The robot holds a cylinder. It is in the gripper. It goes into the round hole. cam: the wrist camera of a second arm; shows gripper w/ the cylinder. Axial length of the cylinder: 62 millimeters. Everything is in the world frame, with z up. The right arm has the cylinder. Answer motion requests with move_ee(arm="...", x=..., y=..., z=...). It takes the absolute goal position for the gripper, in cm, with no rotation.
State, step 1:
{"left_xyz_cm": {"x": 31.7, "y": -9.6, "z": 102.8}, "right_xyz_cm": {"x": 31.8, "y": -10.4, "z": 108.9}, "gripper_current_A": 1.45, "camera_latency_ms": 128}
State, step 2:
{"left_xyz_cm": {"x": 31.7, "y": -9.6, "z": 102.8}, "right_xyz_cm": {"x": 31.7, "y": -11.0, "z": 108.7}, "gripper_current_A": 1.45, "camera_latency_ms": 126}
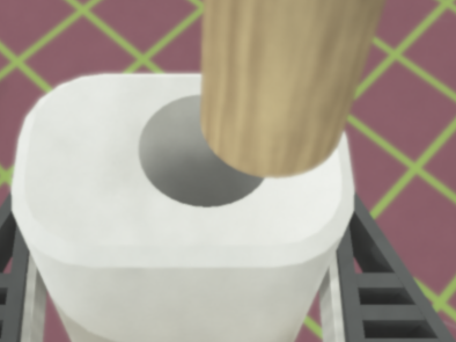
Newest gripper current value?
1.45 A
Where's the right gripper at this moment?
{"x": 31.7, "y": -11.0, "z": 108.7}
